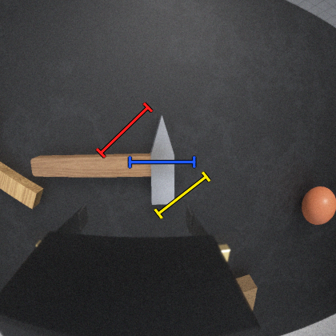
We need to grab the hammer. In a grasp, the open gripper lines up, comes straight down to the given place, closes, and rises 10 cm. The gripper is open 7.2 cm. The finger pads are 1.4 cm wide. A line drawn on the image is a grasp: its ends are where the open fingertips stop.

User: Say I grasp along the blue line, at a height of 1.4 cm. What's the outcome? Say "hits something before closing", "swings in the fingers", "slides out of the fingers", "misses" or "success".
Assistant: hits something before closing
